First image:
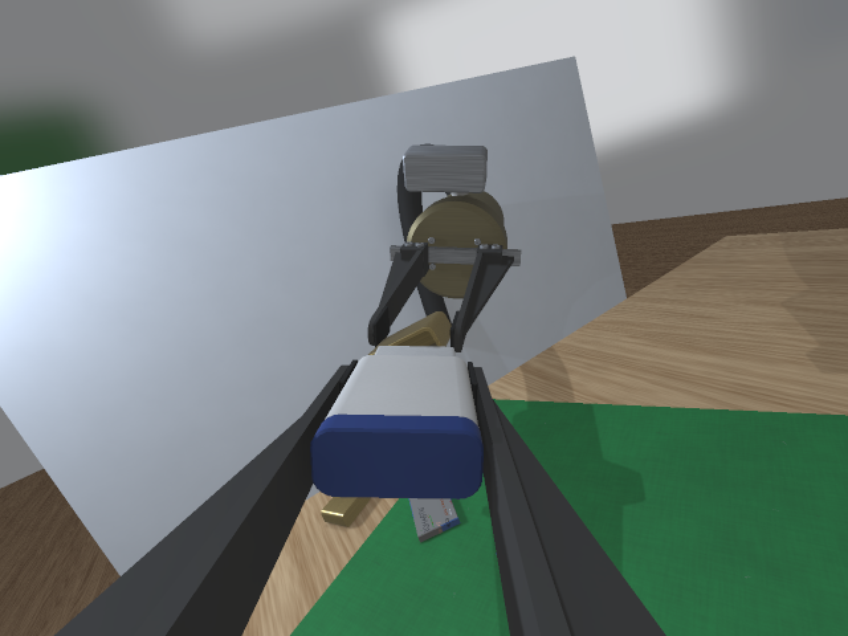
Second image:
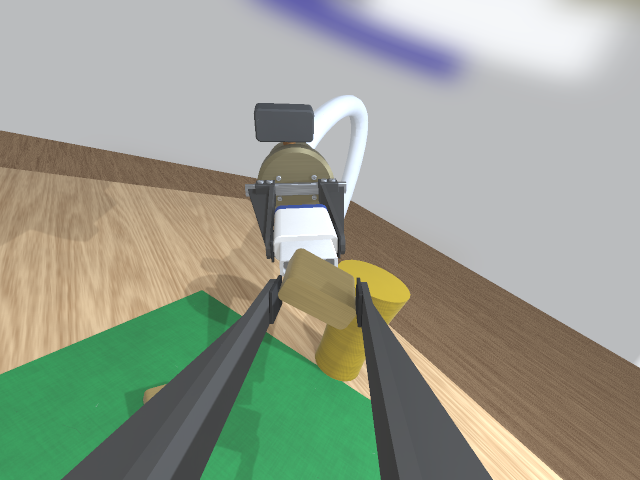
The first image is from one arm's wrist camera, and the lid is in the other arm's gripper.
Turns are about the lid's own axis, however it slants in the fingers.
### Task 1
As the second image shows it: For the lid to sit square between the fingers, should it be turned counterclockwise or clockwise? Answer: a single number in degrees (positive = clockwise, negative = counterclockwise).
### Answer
-31
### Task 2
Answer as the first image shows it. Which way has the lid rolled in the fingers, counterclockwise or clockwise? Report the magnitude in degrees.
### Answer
counterclockwise, 31°
